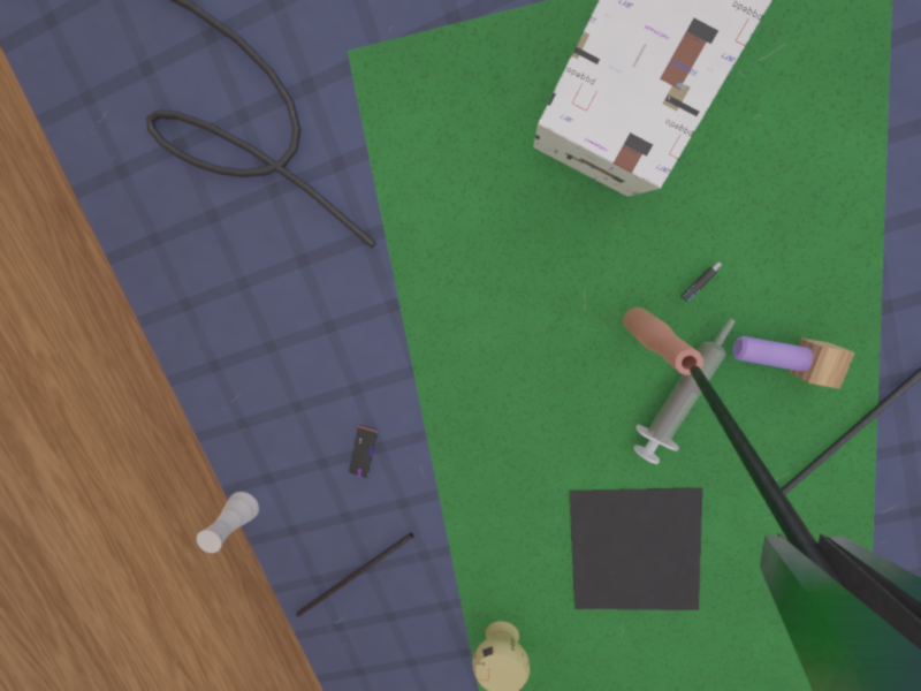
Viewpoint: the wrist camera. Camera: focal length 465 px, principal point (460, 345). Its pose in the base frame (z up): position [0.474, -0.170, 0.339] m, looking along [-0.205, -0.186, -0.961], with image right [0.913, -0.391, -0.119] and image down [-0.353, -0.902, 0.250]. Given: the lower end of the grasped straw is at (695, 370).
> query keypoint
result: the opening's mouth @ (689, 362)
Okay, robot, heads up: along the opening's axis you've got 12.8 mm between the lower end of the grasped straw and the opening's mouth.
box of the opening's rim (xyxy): [681, 355, 697, 369]
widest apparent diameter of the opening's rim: 16 px
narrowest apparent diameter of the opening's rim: 14 px
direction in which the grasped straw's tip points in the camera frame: [0.28, -0.25, 0.93]
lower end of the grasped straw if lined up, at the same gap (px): (698, 370)
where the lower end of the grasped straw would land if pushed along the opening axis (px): (685, 362)
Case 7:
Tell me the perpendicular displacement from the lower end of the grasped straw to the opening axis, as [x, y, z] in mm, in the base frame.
[1.6, -0.6, 0.0]
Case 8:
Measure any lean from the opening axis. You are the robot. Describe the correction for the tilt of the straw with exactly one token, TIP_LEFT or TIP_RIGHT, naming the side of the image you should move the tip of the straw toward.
TIP_LEFT
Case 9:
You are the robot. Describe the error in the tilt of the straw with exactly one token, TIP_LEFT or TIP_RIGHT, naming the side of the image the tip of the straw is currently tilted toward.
TIP_RIGHT
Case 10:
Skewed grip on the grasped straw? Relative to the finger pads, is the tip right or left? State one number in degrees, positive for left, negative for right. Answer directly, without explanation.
-14.9
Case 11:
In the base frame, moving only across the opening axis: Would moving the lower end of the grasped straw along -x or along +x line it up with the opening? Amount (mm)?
+x, 1.6 mm
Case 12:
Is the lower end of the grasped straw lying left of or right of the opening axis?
left
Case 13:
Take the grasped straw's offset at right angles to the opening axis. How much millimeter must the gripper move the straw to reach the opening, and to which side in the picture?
1.7 mm to the right
